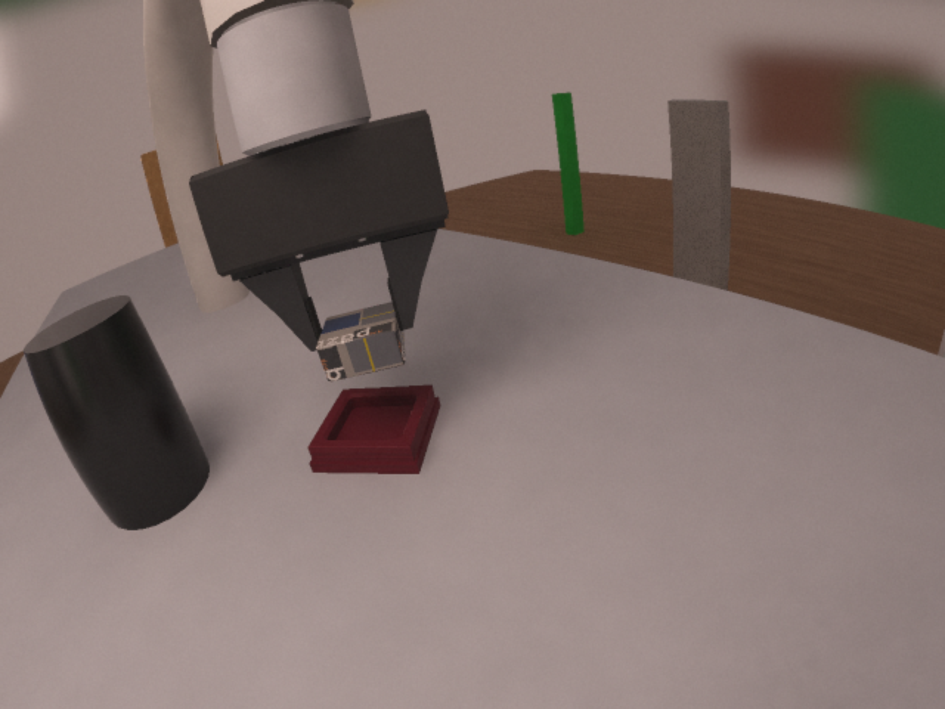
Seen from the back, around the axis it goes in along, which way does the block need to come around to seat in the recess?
Clockwise

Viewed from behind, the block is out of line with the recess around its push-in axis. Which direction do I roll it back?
Clockwise

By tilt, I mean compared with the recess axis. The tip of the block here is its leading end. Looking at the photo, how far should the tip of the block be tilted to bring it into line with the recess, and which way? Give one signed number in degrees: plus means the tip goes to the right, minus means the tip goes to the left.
-2°

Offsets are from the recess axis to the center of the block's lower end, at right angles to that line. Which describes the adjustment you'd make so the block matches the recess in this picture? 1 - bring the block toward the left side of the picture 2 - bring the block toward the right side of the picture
1
